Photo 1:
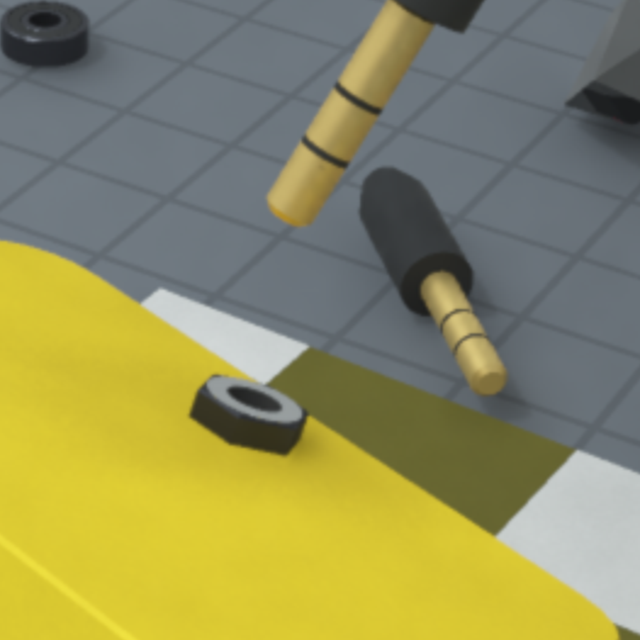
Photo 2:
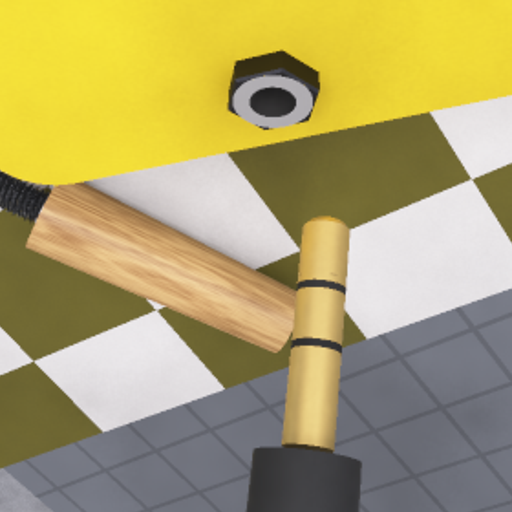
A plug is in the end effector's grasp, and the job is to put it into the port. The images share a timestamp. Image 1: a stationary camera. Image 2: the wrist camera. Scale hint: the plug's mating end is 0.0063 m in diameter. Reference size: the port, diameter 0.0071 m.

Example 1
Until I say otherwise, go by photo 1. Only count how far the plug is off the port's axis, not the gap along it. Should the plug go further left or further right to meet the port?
right
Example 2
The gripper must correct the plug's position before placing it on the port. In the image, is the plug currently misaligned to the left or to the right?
To the left
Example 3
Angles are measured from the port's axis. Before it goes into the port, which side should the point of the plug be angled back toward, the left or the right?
It should be angled back toward the right.
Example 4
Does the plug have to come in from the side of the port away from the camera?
Yes
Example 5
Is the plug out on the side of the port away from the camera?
Yes
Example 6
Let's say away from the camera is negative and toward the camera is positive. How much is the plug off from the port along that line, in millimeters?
-7 mm
